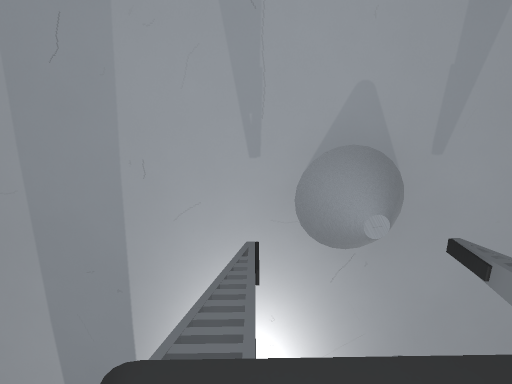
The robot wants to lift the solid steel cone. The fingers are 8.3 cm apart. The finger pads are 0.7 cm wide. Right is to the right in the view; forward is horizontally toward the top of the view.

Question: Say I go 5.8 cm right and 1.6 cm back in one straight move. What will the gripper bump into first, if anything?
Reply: Nothing
